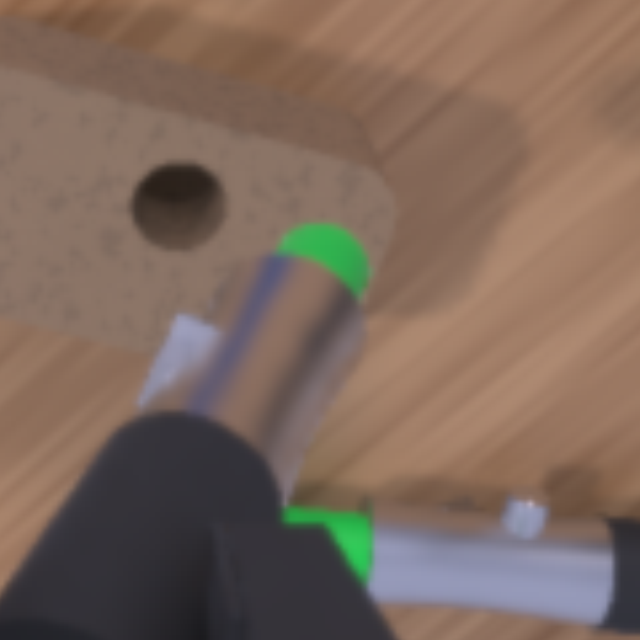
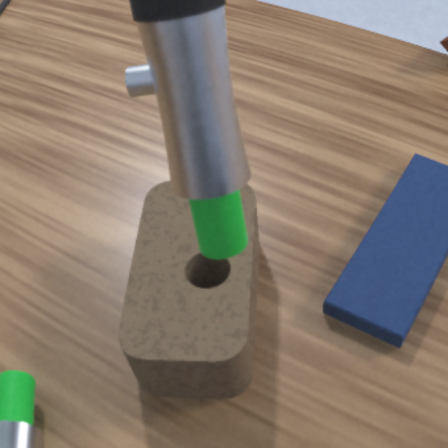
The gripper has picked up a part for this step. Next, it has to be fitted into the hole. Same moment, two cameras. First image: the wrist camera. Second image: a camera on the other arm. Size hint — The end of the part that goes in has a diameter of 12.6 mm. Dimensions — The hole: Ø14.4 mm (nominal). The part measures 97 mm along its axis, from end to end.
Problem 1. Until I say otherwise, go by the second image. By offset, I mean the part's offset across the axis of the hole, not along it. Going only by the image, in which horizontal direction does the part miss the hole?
Rightward
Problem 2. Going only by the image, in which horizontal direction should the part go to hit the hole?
Leftward
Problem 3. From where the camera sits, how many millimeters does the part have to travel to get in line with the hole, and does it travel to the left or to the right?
5.6 mm, to the left
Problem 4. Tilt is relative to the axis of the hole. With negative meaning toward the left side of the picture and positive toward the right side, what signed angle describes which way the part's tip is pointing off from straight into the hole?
+1.5°
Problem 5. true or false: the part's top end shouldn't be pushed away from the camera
true
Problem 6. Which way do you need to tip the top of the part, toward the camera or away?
toward
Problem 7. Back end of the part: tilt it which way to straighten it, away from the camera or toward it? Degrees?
Toward the camera, 19.7°
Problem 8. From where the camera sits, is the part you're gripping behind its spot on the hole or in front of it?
In front
